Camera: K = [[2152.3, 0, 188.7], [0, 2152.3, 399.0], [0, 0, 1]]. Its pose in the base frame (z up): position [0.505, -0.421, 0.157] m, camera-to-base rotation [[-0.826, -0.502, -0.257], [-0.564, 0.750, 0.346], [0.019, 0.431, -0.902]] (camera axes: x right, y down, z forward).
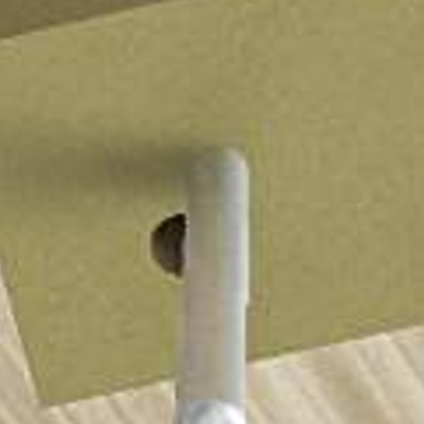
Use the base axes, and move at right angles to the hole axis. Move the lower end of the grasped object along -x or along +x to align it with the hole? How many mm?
1.0 mm -x
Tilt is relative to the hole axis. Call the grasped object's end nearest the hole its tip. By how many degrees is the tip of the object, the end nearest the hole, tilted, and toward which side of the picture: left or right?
3° to the right
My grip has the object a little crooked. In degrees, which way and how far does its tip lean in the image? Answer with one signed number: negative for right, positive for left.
-3°
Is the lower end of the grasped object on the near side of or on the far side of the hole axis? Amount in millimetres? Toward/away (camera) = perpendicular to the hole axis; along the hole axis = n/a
4.5 mm to the near side
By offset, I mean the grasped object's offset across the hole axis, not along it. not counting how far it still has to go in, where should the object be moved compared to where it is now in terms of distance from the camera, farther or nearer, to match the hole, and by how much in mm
farther, 4.5 mm
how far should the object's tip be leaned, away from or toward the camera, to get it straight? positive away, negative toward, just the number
+6°
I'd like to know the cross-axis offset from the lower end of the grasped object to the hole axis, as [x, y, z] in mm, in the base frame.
[-1.0, 5.0, 0.0]
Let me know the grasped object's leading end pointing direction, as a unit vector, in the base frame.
[0.02, -0.12, -0.99]
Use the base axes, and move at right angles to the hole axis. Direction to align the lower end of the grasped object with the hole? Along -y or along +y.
+y
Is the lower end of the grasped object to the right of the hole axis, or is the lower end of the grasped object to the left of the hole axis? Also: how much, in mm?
2.3 mm right
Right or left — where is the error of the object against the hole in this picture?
Right
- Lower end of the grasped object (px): x=218, y=169
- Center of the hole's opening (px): x=183, y=245
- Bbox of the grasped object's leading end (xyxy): [189, 142, 247, 195]
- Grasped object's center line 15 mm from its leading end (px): x=213, y=299
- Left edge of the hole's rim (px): x=149, y=247
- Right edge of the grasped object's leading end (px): x=247, y=167
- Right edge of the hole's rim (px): x=216, y=242
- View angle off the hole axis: 21 degrees
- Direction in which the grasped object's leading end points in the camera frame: [0.03, -0.53, 0.85]
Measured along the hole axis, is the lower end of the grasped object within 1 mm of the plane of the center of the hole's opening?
Yes
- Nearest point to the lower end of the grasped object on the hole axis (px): x=183, y=247
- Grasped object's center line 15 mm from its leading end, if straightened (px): x=227, y=270
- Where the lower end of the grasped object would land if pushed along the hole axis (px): x=217, y=167
